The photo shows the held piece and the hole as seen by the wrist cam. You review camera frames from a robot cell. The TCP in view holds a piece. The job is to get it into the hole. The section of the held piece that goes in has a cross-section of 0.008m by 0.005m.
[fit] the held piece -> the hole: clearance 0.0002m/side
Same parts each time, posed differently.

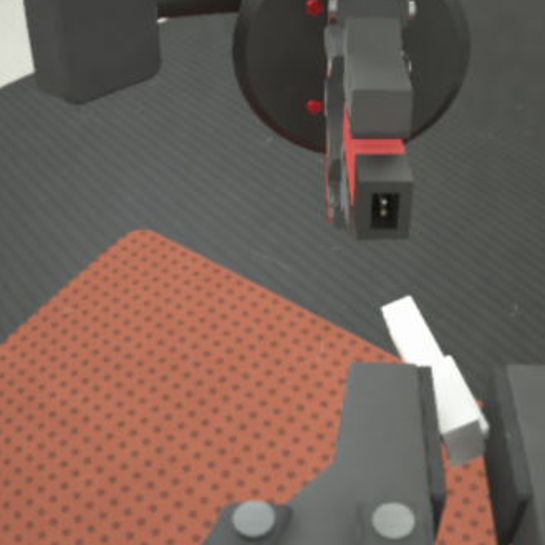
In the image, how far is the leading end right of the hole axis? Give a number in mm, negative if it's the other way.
-1

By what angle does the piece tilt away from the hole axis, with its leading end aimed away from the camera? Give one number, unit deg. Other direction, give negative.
-3

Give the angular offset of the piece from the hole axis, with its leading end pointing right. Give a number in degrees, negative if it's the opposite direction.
-12

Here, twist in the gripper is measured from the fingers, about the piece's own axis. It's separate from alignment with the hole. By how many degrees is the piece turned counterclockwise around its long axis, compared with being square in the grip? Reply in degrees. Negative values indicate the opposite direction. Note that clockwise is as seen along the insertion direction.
+18
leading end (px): (400, 317)

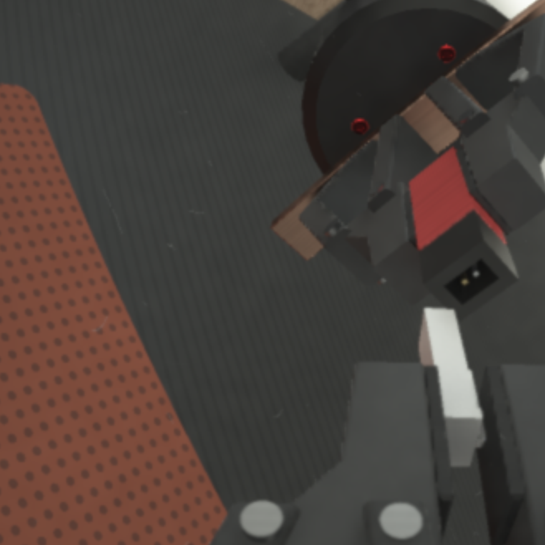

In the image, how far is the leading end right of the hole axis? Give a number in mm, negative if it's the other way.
-8

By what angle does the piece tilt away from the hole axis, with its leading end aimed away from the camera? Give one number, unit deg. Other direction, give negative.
0

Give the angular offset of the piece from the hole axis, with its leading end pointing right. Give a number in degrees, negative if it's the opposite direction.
-2

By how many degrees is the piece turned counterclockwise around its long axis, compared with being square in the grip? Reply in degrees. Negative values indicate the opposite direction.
-2
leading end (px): (435, 327)

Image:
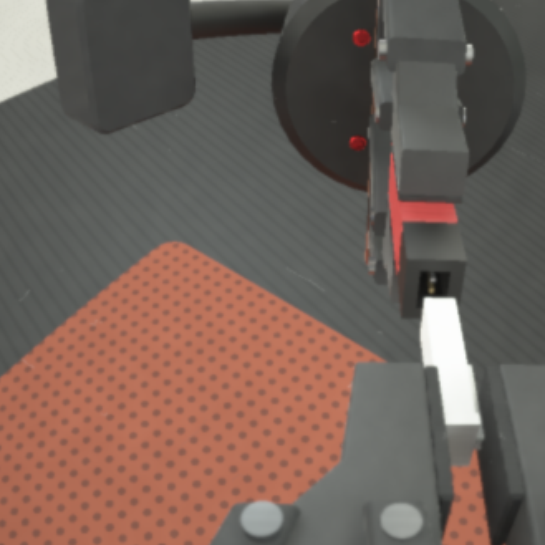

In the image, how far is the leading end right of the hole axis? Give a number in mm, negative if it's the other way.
0

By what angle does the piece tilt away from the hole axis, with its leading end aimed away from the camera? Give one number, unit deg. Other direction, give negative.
0

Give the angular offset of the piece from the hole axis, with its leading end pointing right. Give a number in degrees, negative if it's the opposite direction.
0

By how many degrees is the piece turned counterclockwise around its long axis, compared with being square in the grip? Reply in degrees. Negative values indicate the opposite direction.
0
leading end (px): (437, 316)

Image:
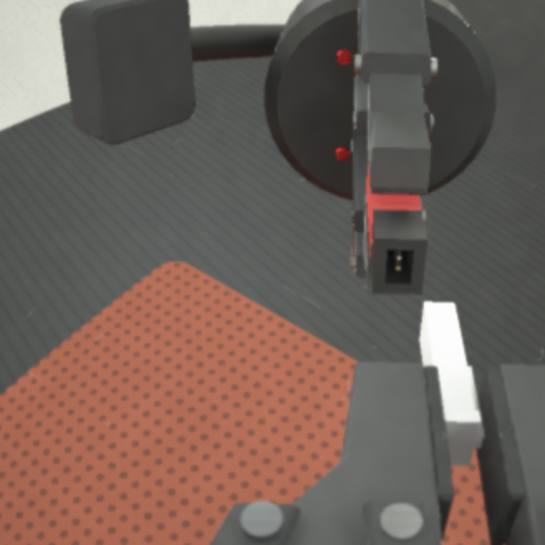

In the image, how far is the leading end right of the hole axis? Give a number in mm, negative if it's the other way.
+5

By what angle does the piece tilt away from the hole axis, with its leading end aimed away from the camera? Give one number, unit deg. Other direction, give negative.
0

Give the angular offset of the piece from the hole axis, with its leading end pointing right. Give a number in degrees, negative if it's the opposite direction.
0

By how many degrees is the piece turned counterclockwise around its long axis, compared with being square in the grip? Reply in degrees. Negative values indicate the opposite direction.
0
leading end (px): (436, 320)

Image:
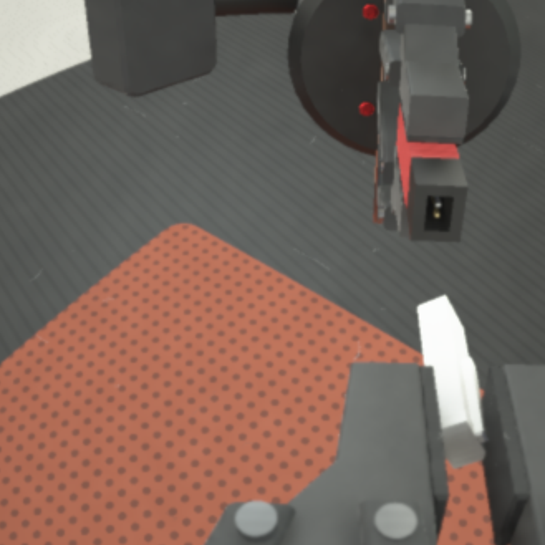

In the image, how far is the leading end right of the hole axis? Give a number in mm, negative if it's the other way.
-3

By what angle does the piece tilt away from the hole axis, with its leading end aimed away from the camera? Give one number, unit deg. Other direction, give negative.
0

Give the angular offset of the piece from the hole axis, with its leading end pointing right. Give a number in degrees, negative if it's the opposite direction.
0

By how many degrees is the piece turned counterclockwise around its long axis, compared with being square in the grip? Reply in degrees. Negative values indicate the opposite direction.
+29
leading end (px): (440, 316)

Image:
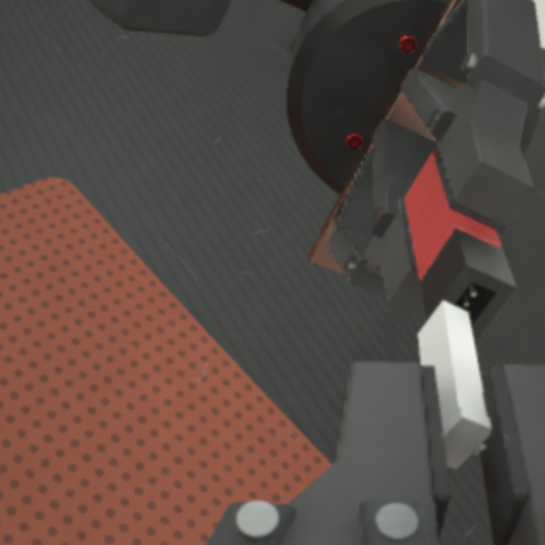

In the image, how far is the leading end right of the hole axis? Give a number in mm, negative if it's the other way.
-6

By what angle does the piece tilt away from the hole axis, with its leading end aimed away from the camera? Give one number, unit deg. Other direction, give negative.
+2

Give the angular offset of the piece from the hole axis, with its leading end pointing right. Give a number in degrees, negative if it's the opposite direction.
+2

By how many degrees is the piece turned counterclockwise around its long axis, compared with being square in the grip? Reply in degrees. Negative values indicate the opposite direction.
-26
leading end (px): (442, 322)

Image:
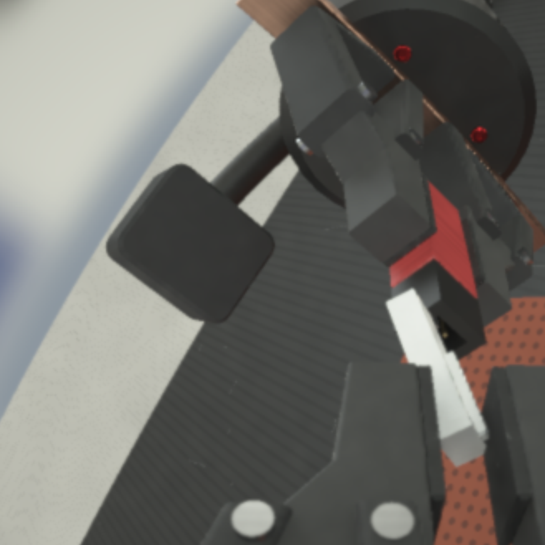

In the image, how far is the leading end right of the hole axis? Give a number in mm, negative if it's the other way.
-5

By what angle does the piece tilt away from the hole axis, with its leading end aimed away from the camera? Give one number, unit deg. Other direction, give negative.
-9

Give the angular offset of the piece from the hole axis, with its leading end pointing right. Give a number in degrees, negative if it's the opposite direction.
-13

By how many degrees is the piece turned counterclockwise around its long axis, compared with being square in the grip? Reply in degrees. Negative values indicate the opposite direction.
+28
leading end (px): (408, 307)

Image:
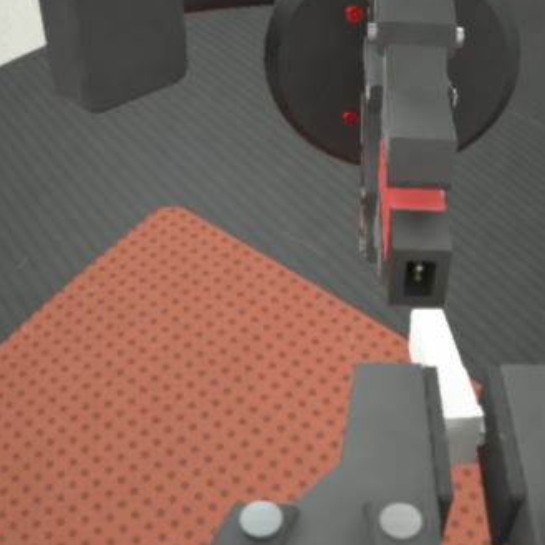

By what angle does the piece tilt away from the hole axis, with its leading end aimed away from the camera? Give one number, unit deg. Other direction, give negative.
+10

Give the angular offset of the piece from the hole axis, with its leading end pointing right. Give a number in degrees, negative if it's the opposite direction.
-7

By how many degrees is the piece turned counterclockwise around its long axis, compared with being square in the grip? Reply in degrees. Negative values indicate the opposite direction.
0
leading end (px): (424, 328)
